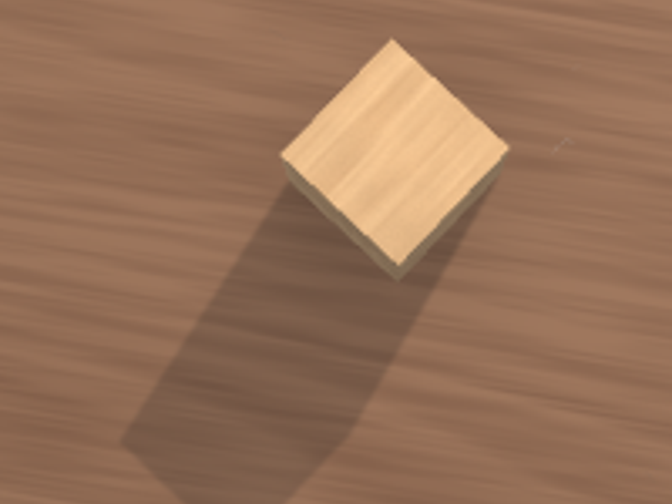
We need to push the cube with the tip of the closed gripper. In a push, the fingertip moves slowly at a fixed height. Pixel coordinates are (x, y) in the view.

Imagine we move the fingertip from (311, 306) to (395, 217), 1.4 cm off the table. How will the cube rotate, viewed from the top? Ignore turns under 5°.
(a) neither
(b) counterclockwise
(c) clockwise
b
